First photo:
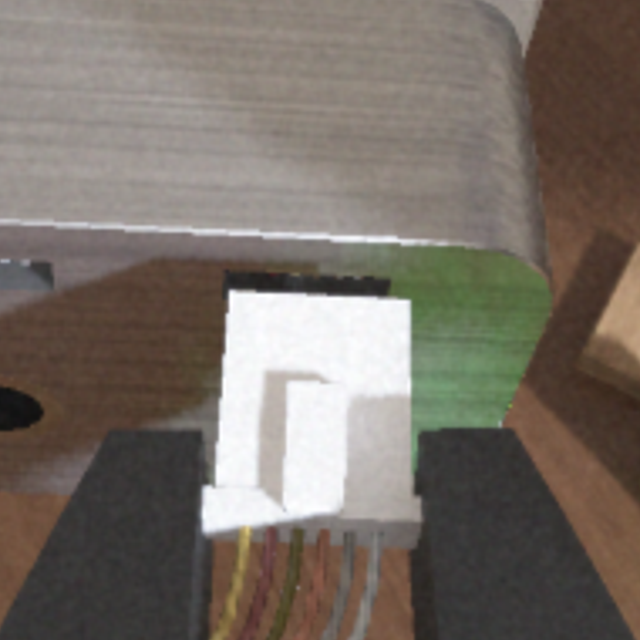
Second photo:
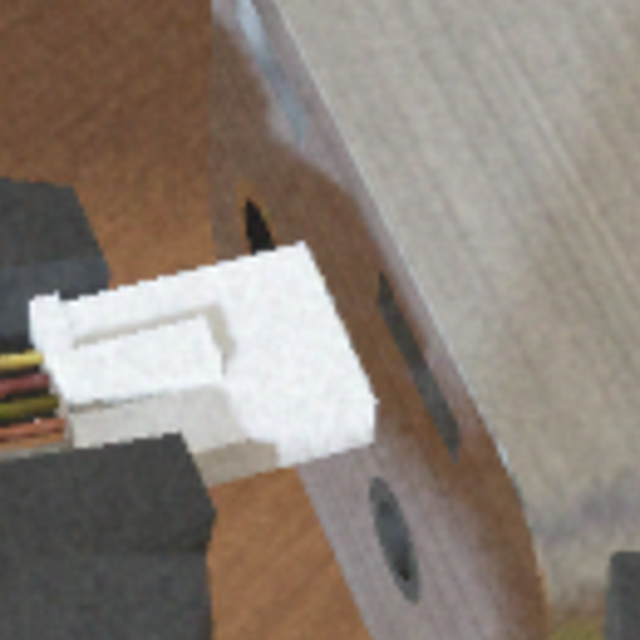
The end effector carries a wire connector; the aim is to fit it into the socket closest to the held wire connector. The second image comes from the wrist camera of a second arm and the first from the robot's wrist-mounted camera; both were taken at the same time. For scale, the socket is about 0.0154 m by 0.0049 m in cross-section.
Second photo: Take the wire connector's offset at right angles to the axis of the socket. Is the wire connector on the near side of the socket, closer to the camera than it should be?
Yes
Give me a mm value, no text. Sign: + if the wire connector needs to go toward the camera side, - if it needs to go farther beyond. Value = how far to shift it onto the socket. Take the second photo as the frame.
-6.2
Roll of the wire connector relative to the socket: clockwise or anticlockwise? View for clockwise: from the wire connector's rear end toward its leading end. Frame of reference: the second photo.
anticlockwise
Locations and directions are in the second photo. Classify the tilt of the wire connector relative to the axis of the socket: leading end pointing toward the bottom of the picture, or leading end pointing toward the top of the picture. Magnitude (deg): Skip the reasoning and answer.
2° down
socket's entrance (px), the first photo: [306, 288]
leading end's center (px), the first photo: [318, 308]
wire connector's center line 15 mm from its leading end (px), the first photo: [313, 467]
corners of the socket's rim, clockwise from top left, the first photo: [224, 270], [392, 277], [385, 306], [221, 299]
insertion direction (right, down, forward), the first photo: [0.00, -0.81, 0.58]
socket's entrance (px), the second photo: [417, 366]
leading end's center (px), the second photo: [341, 340]
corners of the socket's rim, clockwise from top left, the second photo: [380, 267], [461, 431], [455, 467], [377, 305]
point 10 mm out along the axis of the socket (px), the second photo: [291, 405]
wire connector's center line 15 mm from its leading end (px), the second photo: [137, 393]
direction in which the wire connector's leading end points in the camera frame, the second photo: [0.94, -0.23, 0.27]
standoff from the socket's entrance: 6.6 mm
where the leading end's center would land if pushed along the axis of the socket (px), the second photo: [426, 314]
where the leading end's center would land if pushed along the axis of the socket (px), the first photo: [317, 244]
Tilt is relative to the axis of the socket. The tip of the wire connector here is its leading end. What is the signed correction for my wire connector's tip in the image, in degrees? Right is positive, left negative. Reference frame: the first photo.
-2°
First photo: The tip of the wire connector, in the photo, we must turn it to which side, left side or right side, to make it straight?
left
